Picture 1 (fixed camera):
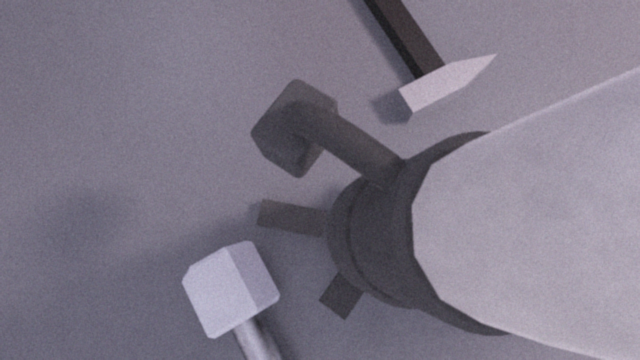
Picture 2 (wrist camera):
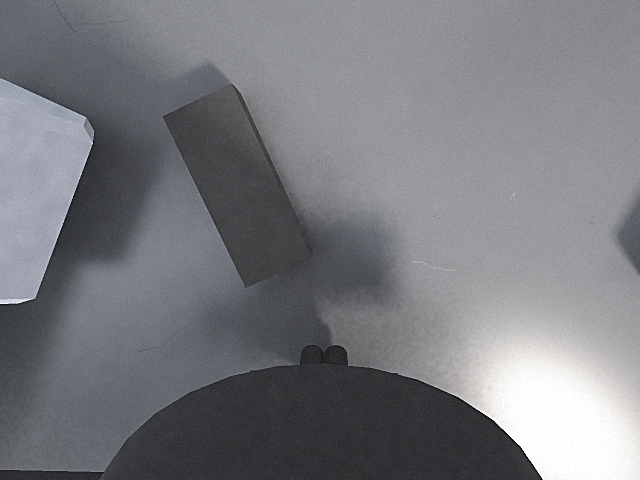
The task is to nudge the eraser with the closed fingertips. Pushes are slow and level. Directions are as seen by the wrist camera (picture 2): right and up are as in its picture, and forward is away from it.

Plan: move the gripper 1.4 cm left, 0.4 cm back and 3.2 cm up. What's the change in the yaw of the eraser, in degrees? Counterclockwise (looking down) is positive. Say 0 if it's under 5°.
0

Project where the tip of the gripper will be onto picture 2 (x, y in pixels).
(276, 256)
